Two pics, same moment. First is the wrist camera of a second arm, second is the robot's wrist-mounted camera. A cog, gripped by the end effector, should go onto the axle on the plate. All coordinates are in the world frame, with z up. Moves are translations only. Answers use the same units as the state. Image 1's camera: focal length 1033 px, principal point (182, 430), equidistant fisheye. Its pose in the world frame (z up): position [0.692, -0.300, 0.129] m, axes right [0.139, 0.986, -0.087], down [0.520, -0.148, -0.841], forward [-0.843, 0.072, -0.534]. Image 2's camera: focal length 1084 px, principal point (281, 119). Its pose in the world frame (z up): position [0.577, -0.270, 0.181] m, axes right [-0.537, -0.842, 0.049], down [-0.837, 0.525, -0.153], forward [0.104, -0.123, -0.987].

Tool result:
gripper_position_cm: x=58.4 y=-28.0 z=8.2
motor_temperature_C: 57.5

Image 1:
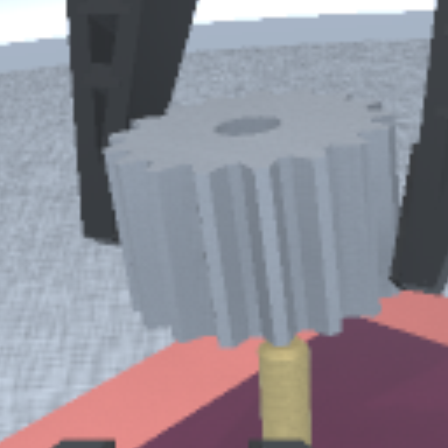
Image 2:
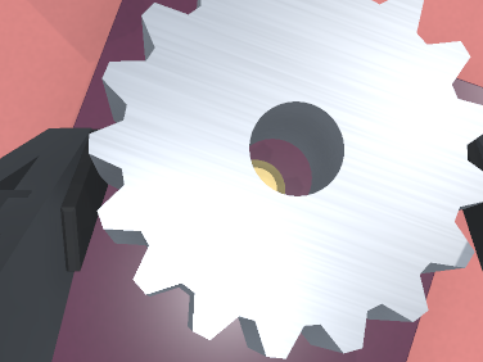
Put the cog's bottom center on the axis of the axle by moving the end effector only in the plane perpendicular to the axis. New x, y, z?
x=58.4 y=-27.9 z=8.2
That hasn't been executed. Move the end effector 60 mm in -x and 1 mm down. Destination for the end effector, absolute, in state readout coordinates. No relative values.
x=52.4 y=-28.0 z=8.1
